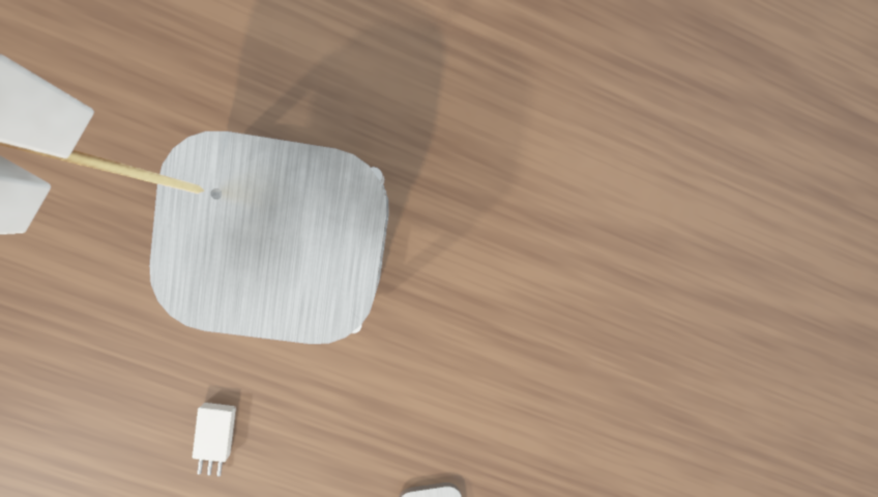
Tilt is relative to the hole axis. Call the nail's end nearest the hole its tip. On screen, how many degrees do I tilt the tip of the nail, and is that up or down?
5.1°, up
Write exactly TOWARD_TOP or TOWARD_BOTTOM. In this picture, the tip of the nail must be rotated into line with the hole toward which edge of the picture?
TOWARD_TOP
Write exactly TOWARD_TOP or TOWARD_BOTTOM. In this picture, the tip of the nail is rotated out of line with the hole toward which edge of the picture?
TOWARD_BOTTOM
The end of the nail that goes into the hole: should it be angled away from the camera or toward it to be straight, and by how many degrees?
Away from the camera, 4.2°
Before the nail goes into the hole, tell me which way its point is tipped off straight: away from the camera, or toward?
Toward
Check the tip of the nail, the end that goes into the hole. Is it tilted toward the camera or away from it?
Toward the camera
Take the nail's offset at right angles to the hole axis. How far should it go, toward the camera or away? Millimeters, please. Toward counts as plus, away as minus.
+1 mm
